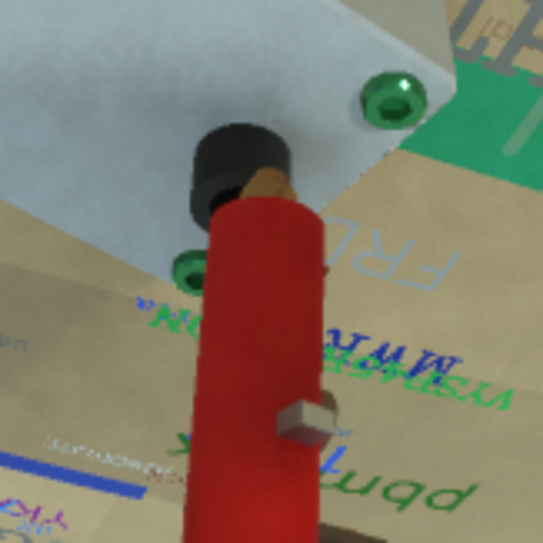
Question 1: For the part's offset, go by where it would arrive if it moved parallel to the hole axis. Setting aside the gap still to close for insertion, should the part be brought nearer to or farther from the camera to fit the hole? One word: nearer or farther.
farther

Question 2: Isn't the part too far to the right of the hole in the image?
Yes

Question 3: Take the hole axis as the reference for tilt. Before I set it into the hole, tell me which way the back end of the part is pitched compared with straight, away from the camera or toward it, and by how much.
Away from the camera by 8°

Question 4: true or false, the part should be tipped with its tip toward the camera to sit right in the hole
false

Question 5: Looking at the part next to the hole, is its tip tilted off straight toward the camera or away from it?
Its tip is tilted off toward the camera.
